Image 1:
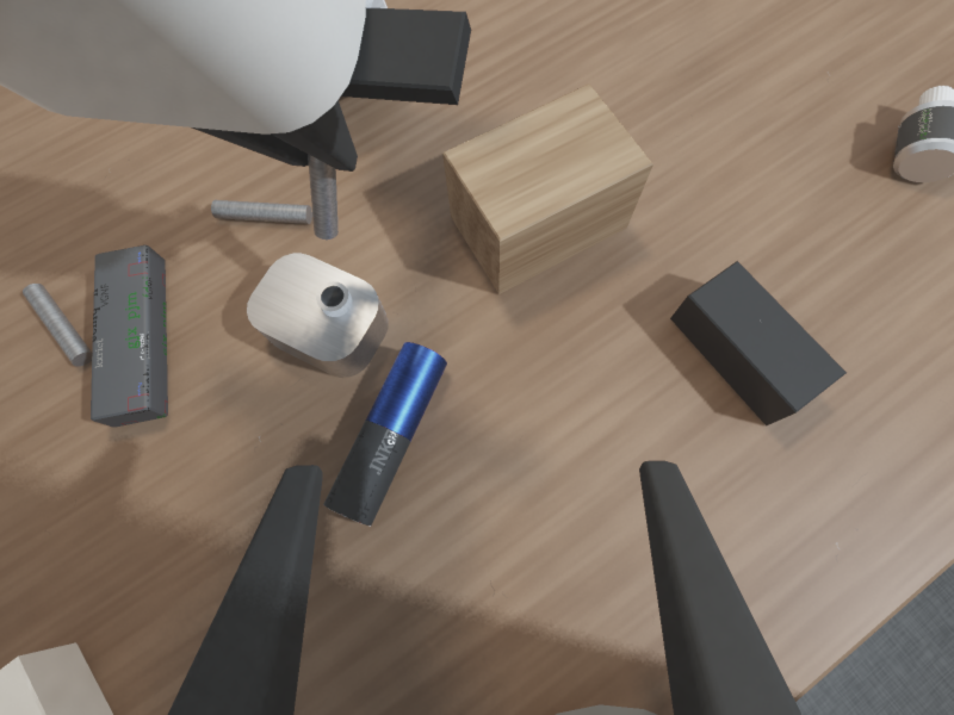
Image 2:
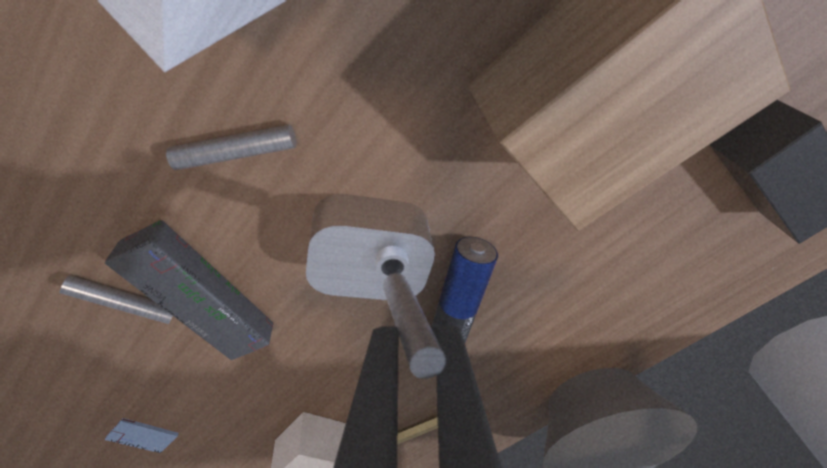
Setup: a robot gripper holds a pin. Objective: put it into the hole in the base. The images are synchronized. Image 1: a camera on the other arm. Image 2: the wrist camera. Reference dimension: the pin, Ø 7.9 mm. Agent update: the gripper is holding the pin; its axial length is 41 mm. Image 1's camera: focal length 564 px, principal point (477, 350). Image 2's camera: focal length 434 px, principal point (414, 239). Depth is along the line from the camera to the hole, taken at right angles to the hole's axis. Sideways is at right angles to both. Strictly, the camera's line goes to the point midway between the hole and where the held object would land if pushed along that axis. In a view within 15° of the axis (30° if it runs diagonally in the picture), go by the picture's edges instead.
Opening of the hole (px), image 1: (332, 296)
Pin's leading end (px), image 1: (326, 231)
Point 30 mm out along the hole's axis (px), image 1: (306, 256)
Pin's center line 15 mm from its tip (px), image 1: (324, 195)
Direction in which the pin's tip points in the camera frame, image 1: [-0.16, 0.59, 0.79]
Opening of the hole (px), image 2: (392, 267)
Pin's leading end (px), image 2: (395, 285)
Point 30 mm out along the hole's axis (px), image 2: (398, 332)
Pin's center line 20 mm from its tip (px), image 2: (408, 316)
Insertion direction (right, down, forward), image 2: [-0.10, -0.62, 0.78]
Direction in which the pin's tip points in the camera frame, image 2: [-0.21, -0.31, 0.93]
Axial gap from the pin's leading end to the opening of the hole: 23 mm
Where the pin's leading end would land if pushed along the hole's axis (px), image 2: (391, 238)
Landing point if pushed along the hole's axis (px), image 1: (343, 263)
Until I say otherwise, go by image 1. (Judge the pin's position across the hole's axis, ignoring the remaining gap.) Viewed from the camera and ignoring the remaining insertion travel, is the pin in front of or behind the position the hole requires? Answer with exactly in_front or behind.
behind
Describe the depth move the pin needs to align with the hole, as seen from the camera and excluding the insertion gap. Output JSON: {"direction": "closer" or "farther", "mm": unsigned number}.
{"direction": "closer", "mm": 10}
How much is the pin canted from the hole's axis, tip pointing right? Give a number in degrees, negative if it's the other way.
-19
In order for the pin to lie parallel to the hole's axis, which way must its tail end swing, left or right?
Left
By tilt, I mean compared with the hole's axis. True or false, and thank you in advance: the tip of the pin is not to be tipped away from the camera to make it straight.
False
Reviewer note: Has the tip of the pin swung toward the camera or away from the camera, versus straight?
The tip has swung 10° toward the camera.
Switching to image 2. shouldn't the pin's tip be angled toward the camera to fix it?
yes
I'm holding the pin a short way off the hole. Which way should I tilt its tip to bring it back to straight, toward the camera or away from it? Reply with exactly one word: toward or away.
toward
